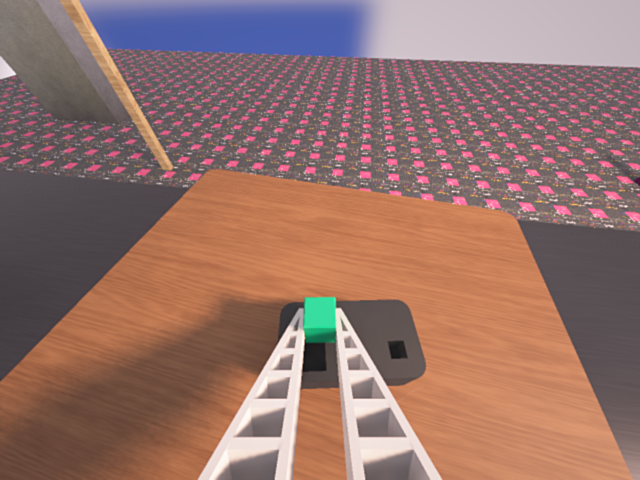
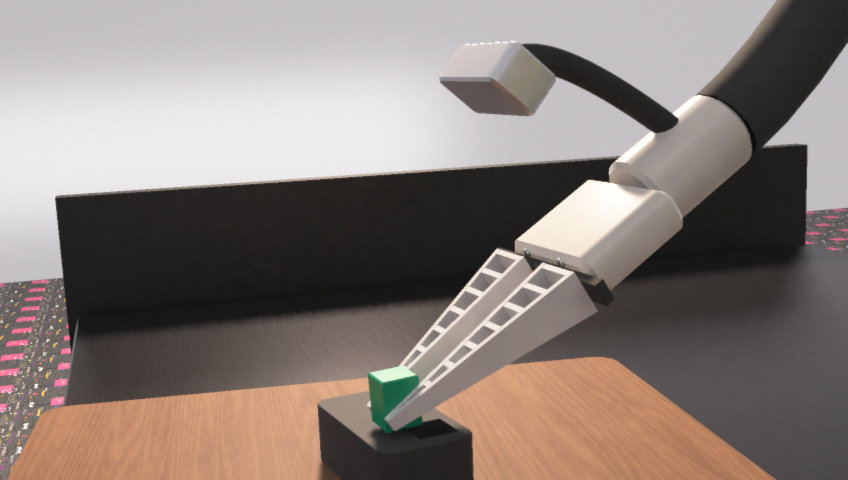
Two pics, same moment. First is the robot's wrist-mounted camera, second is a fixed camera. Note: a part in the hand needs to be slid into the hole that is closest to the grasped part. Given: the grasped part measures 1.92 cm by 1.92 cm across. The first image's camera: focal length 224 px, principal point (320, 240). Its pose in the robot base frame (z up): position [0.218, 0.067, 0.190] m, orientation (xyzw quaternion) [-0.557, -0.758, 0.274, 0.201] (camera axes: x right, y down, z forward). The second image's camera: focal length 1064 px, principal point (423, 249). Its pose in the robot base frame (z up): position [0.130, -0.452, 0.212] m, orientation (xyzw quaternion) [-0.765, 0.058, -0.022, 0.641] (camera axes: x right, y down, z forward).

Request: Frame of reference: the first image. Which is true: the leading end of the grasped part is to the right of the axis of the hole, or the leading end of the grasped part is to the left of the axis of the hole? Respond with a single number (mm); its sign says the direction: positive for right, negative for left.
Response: +8

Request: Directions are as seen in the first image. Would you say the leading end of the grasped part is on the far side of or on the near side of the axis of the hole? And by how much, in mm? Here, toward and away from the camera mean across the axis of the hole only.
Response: 14 mm to the far side

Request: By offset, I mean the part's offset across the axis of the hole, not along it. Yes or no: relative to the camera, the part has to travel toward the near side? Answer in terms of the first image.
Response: Yes

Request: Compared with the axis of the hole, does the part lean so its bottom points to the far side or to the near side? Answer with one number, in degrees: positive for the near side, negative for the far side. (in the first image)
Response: +2.7

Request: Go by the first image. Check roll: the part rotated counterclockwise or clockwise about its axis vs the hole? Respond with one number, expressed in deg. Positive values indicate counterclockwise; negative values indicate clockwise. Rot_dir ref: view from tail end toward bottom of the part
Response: -1.7

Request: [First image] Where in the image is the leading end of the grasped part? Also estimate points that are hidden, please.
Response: (320, 328)

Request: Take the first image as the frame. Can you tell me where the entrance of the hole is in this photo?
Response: (309, 352)

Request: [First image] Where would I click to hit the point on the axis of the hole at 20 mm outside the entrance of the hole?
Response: (307, 343)

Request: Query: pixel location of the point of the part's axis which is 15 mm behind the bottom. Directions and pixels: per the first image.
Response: (319, 319)

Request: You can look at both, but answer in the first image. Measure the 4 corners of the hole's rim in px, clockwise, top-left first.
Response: (292, 335), (325, 334), (326, 371), (291, 372)

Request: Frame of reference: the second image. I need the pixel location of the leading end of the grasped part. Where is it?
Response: (397, 423)

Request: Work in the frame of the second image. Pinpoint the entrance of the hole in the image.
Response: (429, 428)

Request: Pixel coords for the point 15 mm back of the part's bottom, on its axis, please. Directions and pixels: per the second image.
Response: (394, 395)

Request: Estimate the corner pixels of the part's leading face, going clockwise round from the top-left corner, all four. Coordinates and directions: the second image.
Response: (374, 422), (406, 414), (420, 425), (387, 433)

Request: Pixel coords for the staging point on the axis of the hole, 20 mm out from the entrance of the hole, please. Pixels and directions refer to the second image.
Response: (428, 389)

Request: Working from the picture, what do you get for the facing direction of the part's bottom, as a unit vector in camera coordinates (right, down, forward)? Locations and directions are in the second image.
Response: [0.08, 0.98, 0.20]

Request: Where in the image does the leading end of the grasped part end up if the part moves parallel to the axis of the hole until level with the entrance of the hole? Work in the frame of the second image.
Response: (397, 429)

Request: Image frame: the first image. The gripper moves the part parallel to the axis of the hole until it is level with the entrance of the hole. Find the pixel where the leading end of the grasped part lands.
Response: (320, 329)

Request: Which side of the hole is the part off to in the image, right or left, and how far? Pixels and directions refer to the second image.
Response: Left, 16 mm

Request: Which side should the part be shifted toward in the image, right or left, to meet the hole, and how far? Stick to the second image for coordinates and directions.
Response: Right, 16 mm
